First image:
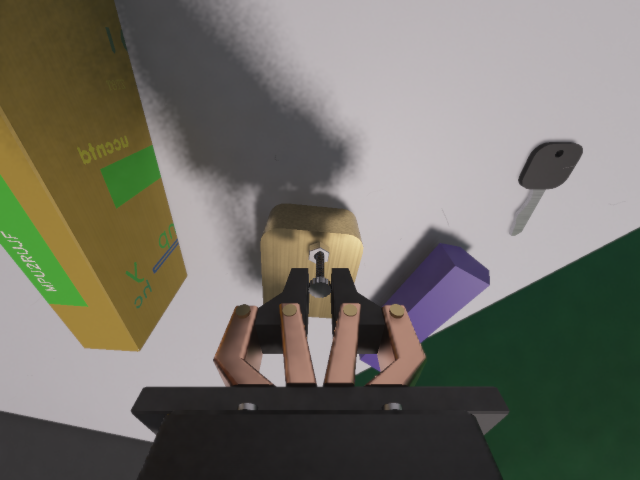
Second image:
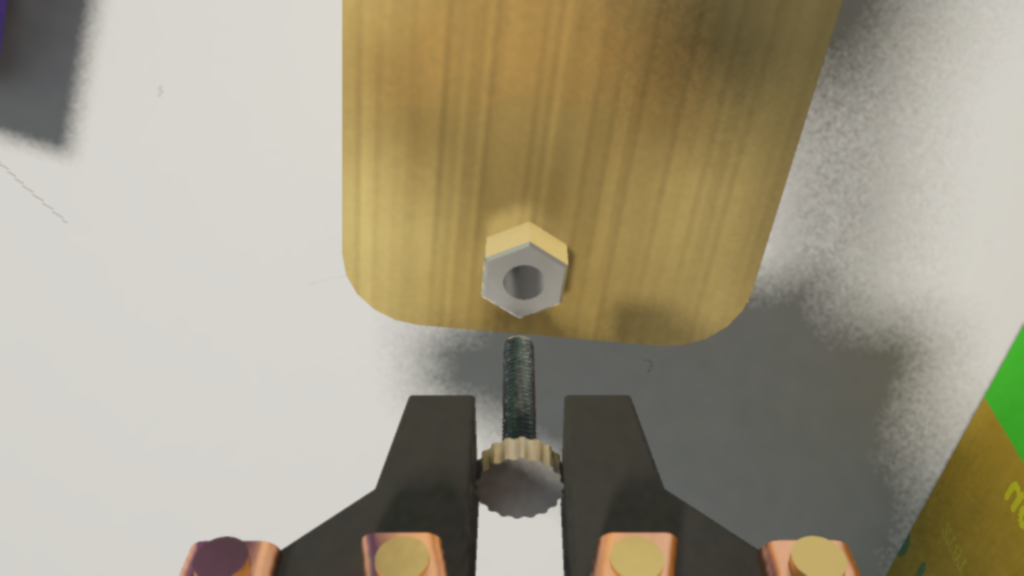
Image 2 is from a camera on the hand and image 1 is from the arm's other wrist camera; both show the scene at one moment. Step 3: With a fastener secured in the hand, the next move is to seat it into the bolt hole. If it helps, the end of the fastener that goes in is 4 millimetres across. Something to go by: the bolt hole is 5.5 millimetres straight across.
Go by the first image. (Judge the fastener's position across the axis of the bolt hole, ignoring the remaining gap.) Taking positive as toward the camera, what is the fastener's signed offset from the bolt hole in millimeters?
+6.2 mm
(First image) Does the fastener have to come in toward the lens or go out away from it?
out
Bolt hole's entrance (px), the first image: [318, 256]
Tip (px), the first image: [320, 254]
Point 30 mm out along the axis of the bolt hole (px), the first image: [318, 301]
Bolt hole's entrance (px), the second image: [524, 282]
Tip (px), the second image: [518, 346]
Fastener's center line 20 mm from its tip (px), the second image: [519, 462]
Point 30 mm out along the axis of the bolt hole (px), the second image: [525, 450]
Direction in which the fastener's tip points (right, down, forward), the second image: [-0.01, -0.59, 0.81]
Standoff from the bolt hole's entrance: 5.4 mm
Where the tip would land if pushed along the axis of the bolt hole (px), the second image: [518, 320]
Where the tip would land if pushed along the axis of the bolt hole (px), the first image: [320, 247]
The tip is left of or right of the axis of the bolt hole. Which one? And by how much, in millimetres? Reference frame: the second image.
Left, 0.7 mm
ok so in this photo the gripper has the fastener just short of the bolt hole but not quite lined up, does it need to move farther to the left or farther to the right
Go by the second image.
farther to the right
